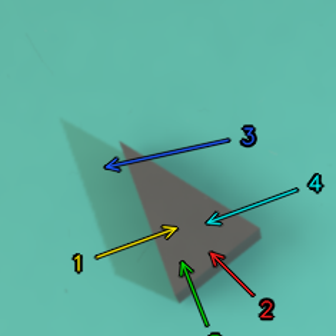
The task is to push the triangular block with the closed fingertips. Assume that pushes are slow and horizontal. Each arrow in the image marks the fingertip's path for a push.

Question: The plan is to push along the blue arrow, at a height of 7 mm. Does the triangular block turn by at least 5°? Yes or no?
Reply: Yes

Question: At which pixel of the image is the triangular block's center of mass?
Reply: (186, 226)

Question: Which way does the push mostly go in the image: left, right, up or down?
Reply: left

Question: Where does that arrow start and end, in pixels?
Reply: From (228, 140) to (106, 167)
